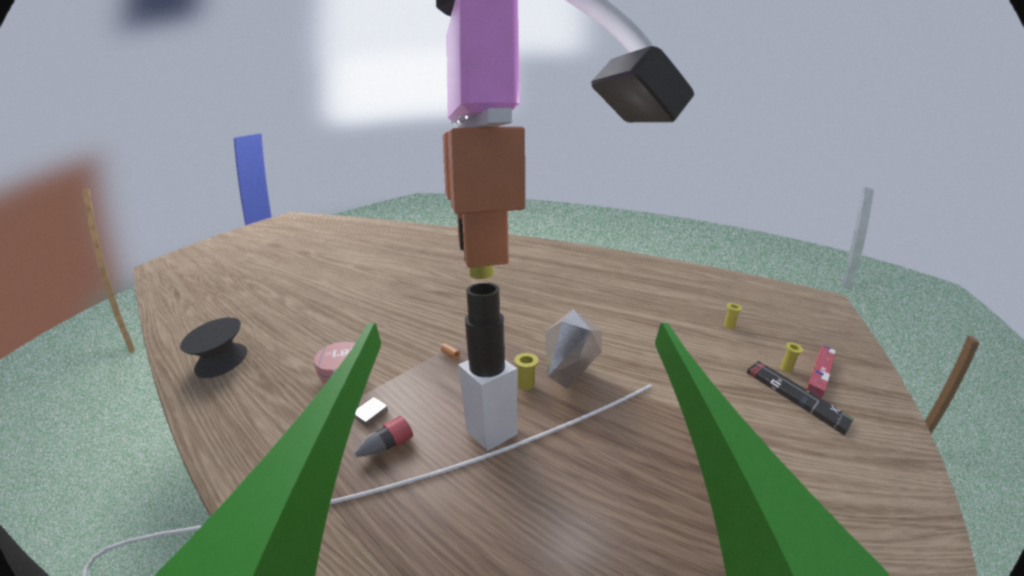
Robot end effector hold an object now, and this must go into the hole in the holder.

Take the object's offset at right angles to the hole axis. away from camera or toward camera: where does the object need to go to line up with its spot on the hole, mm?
toward camera, 14.2 mm
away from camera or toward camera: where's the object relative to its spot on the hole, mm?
away from camera, 14.2 mm
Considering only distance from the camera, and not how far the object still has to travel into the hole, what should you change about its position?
Move it closer to the camera
